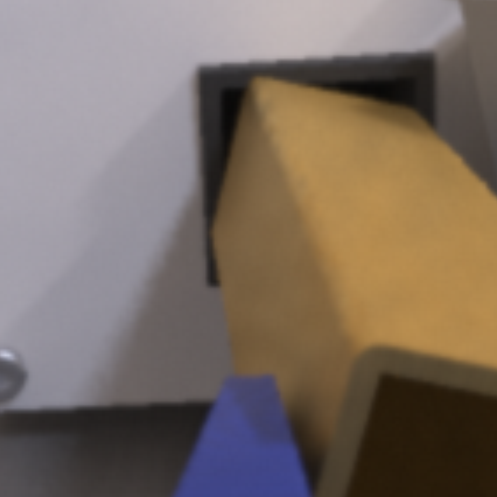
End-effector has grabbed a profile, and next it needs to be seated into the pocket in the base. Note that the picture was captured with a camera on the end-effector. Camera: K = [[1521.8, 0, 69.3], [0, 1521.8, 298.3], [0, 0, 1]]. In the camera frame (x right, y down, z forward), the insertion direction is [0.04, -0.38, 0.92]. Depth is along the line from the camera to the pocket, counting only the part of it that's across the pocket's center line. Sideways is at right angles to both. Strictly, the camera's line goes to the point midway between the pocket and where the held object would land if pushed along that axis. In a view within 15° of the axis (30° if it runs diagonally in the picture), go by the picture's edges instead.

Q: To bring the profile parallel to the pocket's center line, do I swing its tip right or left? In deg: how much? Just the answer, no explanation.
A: right, 1.6 degrees
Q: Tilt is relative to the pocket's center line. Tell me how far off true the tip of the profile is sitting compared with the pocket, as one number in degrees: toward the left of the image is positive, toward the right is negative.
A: 1.6°
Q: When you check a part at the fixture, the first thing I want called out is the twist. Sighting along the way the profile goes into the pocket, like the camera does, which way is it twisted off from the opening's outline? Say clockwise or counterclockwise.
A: clockwise
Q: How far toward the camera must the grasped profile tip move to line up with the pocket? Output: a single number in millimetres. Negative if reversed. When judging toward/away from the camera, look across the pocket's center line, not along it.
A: -0.3
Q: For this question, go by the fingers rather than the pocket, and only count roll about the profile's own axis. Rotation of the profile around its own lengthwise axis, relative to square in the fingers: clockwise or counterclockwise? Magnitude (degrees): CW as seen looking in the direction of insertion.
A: clockwise, 15.6 degrees
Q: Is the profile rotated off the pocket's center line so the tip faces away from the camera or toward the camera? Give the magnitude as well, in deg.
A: away, 4.8 degrees
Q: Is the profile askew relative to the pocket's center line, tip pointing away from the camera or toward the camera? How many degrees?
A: away, 4.8 degrees
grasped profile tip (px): x=314, y=177
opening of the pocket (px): x=318, y=175
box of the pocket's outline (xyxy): [219, 76, 416, 269]
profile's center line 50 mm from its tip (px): x=378, y=312
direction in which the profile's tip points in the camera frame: [0.05, -0.30, 0.95]
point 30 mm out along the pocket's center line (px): x=352, y=270
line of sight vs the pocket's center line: 19.0 degrees
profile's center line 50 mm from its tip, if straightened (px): x=377, y=360
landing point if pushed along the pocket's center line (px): x=313, y=174
